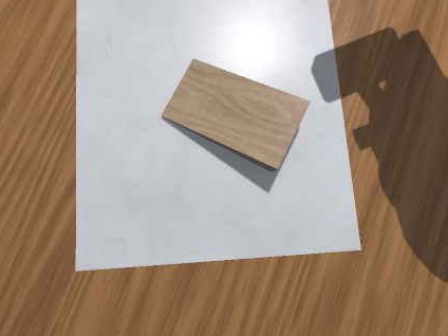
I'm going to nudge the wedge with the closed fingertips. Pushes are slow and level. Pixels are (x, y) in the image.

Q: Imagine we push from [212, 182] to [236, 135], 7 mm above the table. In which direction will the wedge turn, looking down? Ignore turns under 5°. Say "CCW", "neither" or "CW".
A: neither
